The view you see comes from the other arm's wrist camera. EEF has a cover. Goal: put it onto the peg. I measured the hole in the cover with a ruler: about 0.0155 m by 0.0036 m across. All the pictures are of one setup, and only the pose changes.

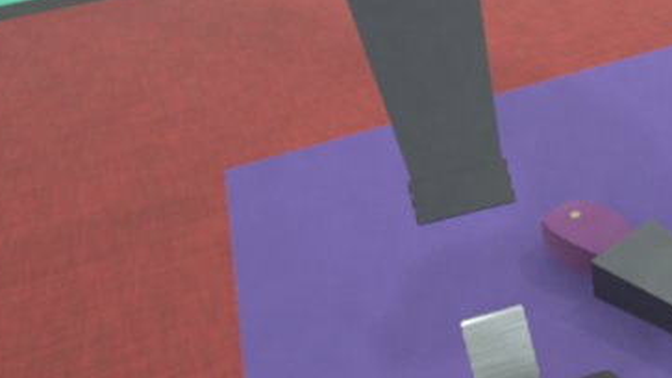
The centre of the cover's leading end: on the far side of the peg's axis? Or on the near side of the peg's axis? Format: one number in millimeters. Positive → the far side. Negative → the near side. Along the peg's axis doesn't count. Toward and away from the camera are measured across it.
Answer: 0
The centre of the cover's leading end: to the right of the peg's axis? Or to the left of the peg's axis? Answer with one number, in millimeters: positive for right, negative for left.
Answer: 0
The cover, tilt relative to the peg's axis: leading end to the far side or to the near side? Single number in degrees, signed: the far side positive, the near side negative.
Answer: 0
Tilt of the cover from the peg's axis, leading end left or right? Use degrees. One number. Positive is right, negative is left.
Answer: 0
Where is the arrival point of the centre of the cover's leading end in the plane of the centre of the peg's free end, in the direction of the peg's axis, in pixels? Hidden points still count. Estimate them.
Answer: (491, 313)

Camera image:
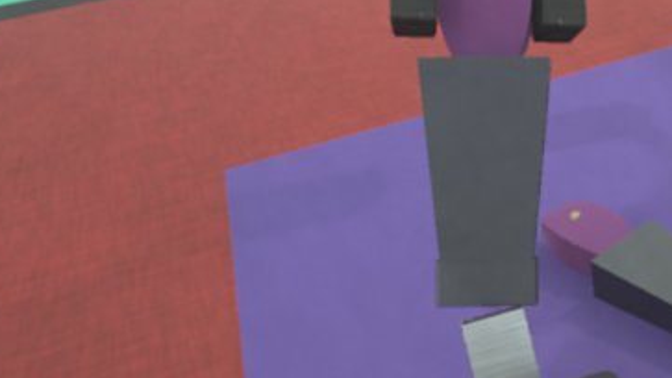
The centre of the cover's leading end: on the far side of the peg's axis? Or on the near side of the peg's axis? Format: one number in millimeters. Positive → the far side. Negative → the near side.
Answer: -2
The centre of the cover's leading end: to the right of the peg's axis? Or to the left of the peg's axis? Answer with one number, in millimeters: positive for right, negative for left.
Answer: 0
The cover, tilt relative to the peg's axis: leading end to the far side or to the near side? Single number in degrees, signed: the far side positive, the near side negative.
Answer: -3
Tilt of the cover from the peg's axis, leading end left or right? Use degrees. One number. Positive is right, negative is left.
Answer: -13
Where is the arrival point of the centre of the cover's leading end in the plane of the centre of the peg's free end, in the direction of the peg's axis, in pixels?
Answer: (492, 315)

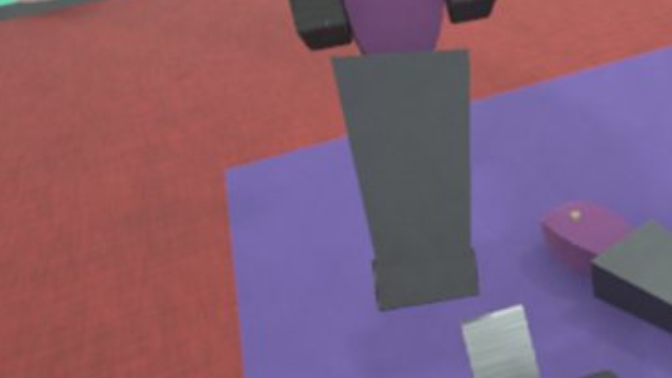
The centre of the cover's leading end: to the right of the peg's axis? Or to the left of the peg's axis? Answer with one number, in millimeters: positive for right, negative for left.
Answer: -13
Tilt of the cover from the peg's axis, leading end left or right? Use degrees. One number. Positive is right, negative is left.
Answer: -7
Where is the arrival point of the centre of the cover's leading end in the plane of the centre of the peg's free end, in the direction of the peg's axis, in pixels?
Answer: (435, 328)

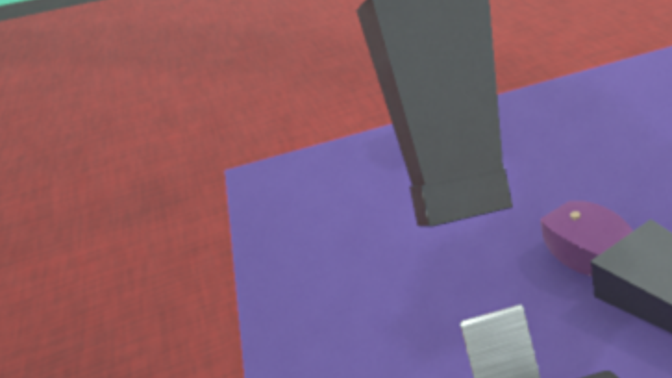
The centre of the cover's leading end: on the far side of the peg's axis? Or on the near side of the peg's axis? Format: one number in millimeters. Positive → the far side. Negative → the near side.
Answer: 15
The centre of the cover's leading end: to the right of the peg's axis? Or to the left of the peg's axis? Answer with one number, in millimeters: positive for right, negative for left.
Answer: 0
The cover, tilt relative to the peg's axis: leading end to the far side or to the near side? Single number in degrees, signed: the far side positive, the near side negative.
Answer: 1
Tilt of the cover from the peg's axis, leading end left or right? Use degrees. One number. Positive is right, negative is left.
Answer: -3
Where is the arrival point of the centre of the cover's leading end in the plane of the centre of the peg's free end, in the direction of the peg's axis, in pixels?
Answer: (486, 301)

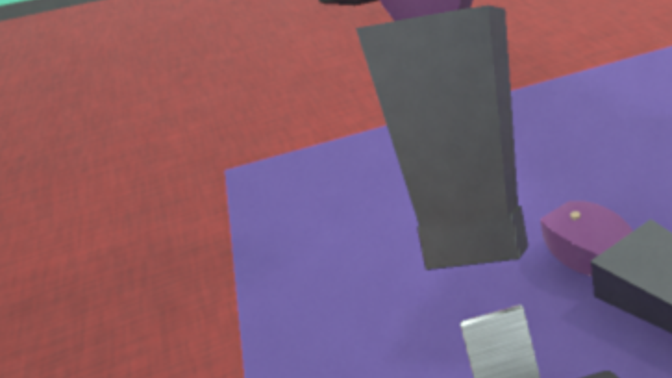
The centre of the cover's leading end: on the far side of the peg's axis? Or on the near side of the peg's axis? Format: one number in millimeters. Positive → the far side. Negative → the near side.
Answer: 0
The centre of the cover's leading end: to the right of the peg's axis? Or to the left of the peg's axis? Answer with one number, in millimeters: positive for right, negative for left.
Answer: 0
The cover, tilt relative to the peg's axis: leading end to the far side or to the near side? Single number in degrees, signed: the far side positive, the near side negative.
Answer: 7
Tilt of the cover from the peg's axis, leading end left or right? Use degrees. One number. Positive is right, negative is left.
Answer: -3
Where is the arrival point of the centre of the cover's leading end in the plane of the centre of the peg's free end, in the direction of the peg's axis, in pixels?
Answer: (491, 313)

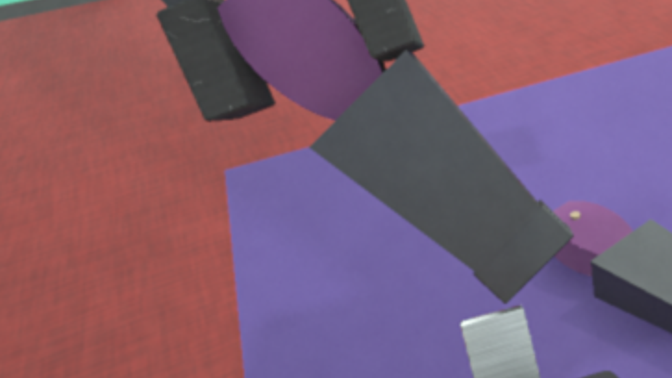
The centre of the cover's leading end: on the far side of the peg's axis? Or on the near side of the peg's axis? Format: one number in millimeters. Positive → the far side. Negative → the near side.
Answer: 1
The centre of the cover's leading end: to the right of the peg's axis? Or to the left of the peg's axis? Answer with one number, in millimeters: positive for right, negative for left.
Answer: 13
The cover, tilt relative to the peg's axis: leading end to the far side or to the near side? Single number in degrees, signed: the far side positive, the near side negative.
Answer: 3
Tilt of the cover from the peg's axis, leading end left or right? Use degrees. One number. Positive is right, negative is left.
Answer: 32
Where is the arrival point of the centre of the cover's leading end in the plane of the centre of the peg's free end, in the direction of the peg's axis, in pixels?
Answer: (546, 297)

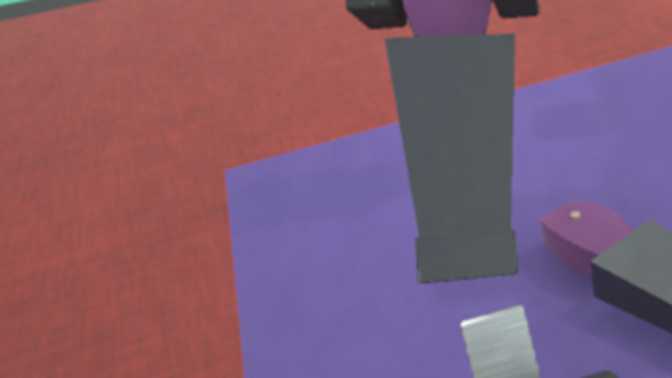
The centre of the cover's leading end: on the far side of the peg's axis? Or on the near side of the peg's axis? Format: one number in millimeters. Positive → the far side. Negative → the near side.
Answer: 1
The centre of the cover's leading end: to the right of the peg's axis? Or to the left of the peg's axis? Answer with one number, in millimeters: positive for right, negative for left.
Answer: -3
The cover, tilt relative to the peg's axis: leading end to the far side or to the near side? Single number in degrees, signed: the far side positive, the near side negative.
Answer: -4
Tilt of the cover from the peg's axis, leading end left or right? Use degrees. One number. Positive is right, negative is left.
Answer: -9
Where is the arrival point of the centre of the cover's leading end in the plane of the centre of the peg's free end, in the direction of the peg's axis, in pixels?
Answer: (477, 315)

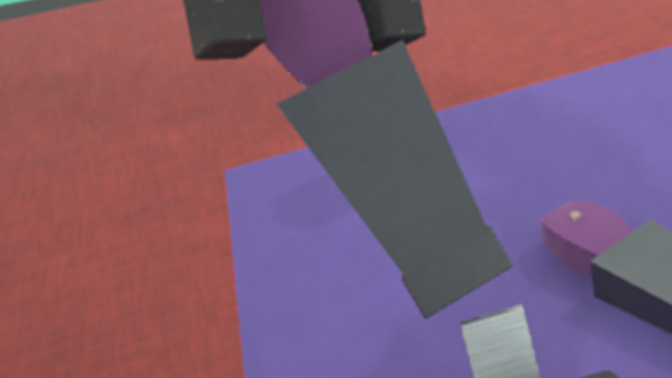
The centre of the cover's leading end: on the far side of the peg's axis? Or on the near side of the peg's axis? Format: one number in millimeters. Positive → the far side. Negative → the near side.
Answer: -1
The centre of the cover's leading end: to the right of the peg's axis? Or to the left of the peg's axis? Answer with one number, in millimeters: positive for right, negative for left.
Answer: -4
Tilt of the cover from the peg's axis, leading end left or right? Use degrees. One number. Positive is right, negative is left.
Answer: 16
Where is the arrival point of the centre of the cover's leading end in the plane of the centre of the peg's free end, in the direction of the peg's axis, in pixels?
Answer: (475, 318)
